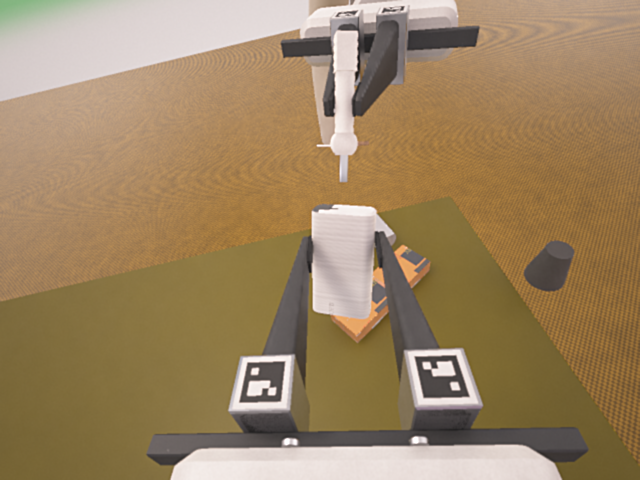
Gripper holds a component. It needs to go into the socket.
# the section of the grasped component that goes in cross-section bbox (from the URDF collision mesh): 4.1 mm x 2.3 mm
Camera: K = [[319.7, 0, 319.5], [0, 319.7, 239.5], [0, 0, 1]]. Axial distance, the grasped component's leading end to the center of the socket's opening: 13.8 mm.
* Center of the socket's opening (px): (334, 208)
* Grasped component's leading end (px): (343, 181)
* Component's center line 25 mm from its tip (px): (344, 127)
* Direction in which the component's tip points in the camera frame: [0.01, 0.94, 0.34]
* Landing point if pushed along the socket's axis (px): (342, 209)
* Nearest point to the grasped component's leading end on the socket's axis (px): (334, 181)

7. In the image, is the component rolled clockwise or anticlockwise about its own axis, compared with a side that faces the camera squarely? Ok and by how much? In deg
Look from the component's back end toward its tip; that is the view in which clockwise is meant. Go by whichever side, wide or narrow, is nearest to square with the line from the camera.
Can't tell exactly from this view: probably between 35.0° clockwise and 21.0° anticlockwise. A closer look or another angle would help.

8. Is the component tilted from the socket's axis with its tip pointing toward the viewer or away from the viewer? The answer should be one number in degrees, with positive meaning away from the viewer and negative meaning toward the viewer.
0.1

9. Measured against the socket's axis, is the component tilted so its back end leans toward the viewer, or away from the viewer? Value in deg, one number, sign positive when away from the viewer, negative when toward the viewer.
-0.1

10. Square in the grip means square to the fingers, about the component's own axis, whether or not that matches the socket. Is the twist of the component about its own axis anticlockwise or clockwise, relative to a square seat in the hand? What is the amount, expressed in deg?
Can't tell exactly from this view: somewhere between 19.0° clockwise and 37.0° anticlockwise. A closer look or another angle would help.

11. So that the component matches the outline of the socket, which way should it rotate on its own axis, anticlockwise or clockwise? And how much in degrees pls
Can't tell exactly from this view: probably between 43.0° clockwise and 13.0° anticlockwise. A closer look or another angle would help.
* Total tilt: 0.4°
